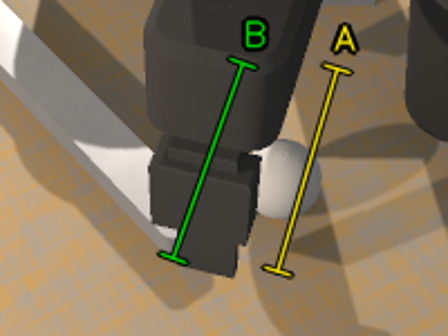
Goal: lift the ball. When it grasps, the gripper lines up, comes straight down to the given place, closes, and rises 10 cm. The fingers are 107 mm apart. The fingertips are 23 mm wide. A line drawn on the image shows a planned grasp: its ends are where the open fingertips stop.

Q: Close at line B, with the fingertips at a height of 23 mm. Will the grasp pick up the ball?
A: No.
